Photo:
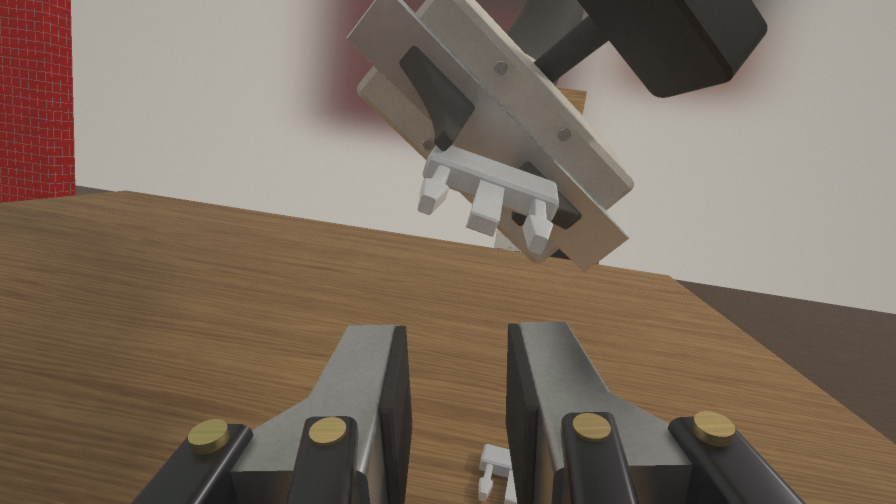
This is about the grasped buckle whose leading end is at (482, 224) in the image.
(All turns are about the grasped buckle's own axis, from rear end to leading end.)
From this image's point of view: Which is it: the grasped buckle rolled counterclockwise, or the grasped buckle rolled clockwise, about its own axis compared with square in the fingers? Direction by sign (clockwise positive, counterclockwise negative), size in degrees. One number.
-25
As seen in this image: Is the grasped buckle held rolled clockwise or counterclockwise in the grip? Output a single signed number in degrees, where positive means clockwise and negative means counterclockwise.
-25
